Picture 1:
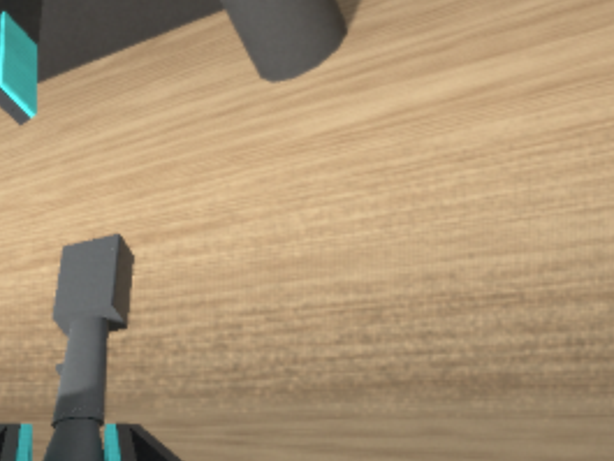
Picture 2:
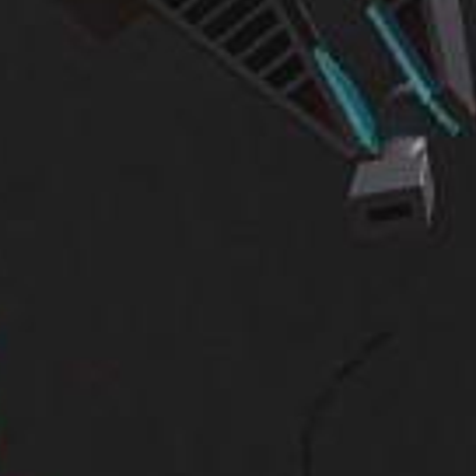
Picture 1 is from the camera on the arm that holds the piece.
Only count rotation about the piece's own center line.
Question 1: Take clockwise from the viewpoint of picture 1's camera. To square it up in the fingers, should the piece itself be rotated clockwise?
yes
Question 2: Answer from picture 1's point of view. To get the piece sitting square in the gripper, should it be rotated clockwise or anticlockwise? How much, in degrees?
26° clockwise
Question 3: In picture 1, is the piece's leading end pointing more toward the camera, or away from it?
away
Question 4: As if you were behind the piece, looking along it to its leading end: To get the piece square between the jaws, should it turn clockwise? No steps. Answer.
yes
